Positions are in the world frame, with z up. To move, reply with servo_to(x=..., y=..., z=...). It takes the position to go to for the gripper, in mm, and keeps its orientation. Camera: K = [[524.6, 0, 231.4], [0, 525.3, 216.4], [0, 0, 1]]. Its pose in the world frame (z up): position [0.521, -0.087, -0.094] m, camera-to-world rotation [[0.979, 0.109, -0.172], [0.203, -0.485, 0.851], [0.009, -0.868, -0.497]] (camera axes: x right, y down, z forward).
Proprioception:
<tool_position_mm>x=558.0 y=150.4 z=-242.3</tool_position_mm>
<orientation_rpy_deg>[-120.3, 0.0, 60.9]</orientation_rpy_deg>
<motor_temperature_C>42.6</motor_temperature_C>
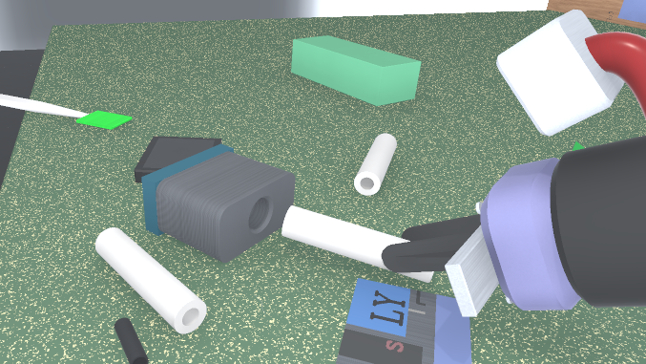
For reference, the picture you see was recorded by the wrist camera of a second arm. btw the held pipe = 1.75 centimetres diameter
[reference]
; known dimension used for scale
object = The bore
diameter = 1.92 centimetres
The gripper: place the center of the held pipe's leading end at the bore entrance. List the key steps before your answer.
Now at x=558.0 y=150.4 z=-242.3
Move by x=-15.6 y=6.9 z=-2.0
x: 558.0 - 15.6 = 542.4
y: 150.4 + 6.9 = 157.3
z: -242.3 - 2.0 = -244.3
So: servo_to(x=542.4, y=157.3, z=-244.3)
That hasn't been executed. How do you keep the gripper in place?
servo_to(x=558.0, y=150.4, z=-242.3)
